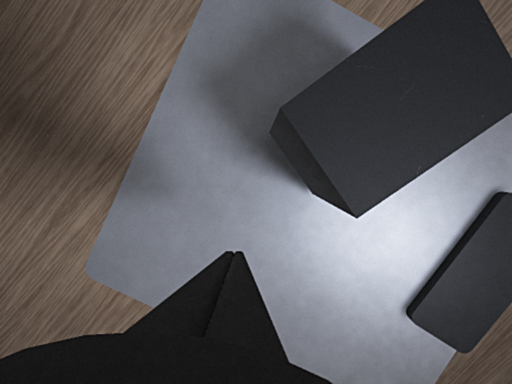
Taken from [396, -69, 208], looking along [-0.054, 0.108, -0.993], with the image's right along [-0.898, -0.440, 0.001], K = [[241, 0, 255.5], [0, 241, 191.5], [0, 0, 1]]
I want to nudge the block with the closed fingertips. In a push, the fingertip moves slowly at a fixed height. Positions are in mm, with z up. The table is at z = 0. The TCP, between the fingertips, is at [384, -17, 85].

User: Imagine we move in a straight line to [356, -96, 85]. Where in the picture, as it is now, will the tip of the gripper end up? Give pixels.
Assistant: [351, 149]

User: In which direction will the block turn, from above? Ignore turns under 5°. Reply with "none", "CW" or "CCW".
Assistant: none

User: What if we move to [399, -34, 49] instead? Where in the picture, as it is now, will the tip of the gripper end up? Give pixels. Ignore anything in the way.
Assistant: [229, 208]

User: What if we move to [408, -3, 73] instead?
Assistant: [187, 256]

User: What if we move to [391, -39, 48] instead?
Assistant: [243, 206]

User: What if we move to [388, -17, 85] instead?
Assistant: [227, 257]

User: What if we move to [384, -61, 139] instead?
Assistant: [282, 206]

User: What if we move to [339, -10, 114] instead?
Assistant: [315, 347]

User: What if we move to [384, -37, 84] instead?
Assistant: [250, 227]
